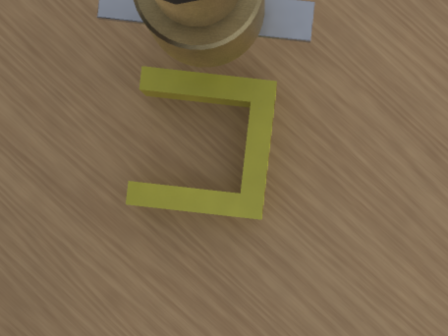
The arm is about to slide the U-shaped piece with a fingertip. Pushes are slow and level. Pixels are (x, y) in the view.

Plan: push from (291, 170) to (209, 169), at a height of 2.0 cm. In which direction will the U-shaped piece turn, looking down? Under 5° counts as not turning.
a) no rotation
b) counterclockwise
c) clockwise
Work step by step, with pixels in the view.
In the view, it goes mostly left.
The center of mass is at (217, 146).
The push's line passes below the center of mass.
Pushing left, below the center of mass, turns it clockwise.
Answer: c
